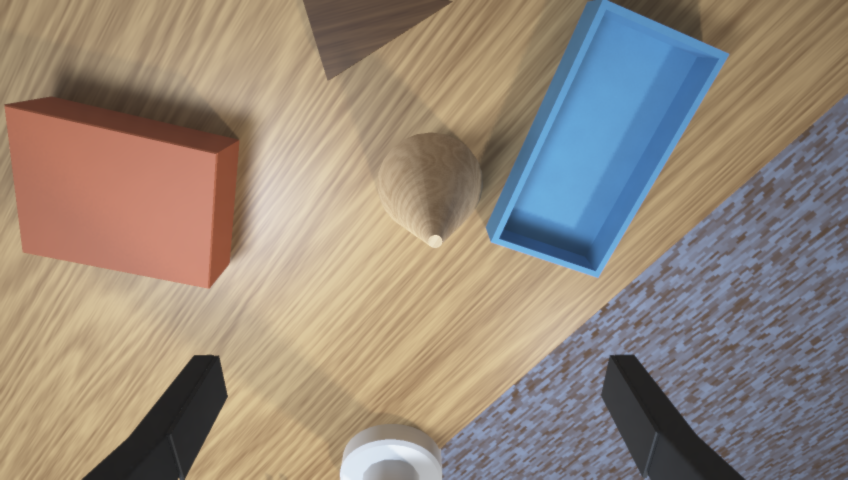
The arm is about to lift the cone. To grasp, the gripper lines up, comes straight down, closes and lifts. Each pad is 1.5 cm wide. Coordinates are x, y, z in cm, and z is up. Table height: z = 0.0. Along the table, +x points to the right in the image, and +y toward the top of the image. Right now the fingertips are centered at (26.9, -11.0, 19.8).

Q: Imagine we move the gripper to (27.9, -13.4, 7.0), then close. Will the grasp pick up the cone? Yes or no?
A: No
